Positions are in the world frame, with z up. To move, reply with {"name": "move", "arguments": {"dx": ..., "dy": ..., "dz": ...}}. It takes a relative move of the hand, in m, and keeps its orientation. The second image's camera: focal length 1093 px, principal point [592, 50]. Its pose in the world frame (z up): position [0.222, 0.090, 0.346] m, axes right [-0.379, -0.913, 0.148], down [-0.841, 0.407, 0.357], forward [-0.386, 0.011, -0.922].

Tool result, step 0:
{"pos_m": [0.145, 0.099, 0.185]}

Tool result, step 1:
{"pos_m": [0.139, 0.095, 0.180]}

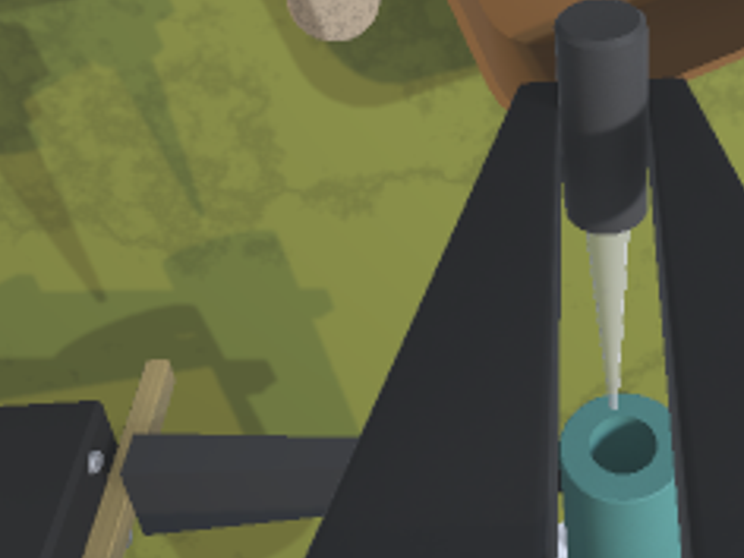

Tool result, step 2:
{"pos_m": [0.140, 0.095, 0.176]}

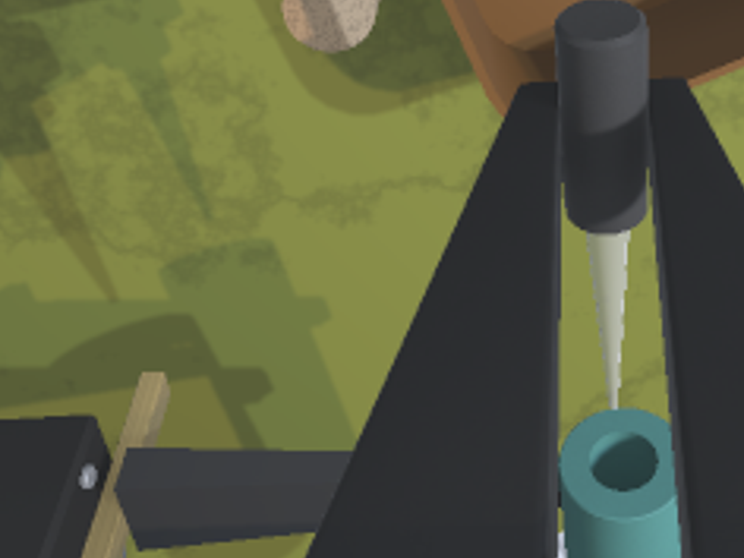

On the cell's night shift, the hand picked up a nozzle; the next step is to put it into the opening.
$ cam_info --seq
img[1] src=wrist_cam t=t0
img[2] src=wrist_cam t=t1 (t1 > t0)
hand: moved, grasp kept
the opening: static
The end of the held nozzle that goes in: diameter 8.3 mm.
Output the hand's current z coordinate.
0.176 m
